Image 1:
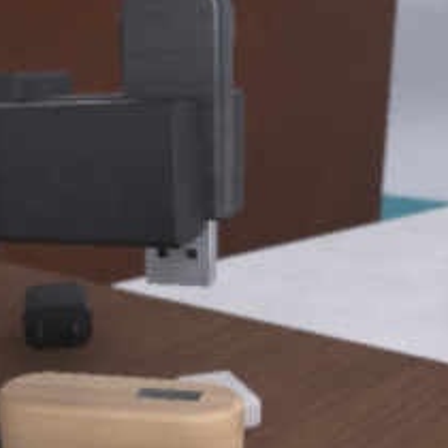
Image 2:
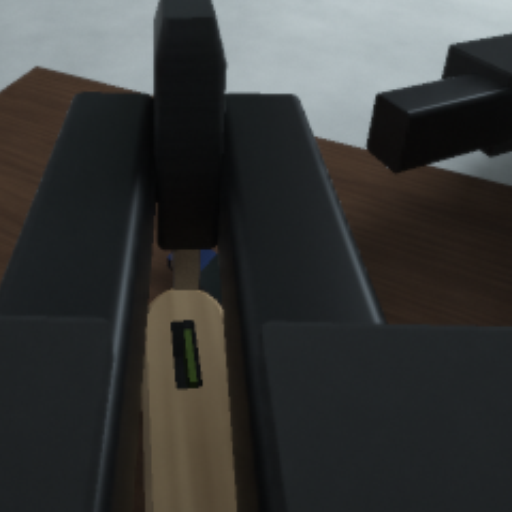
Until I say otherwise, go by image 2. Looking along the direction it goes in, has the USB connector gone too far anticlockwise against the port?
No
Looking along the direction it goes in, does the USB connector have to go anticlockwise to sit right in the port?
Yes
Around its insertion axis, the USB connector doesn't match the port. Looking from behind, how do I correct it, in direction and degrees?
Counter-clockwise by 3.2°
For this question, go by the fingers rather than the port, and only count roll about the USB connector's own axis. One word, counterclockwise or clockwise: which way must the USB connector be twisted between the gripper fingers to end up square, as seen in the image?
clockwise
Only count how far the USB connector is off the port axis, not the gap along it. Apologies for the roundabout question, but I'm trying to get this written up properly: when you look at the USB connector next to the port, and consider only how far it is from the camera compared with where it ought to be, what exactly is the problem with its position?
It's too far from the camera
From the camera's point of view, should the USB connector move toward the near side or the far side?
Toward the near side.
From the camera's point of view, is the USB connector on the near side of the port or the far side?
The far side.
